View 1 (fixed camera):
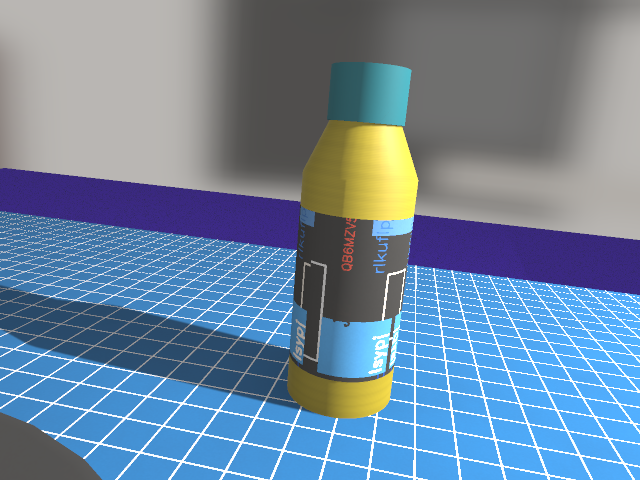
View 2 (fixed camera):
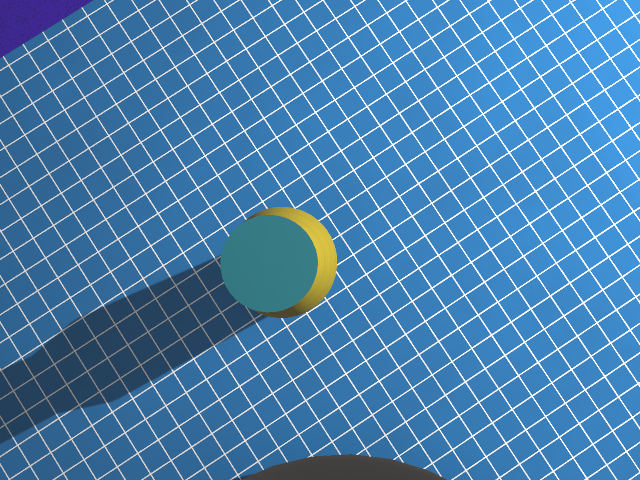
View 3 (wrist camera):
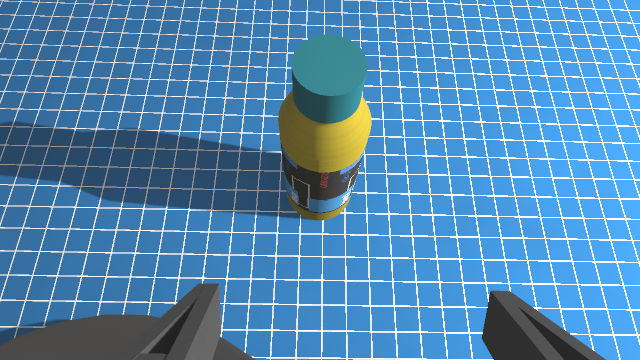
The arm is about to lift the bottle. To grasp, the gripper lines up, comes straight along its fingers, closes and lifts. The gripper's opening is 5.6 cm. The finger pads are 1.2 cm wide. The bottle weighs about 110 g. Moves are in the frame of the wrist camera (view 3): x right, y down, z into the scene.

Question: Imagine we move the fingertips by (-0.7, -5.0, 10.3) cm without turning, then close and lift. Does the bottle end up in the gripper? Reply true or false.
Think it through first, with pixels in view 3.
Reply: Open fingertips: (261, 130) and (380, 135)
Their height above the table: 7.9 cm
Way in: clear.
The fingers overlap it by 2.6 cm from their tips.
Width at the pads: 4.2 cm
Once gripped, the pads press on it head-on.
Weight: about 110 g
Center of mass: (322, 151)
The pads can hold that.
Answer: true

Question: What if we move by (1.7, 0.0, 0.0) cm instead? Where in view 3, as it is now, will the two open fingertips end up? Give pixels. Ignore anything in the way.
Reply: (300, 308) and (564, 314)

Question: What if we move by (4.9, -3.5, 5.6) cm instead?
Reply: (400, 155) and (558, 160)

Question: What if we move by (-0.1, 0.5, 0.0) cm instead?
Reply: (216, 334) and (482, 340)

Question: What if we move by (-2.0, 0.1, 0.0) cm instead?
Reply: (125, 311) and (393, 317)

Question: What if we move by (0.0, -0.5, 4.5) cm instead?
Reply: (255, 246) and (428, 251)

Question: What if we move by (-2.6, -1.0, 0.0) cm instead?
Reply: (97, 260) and (364, 267)
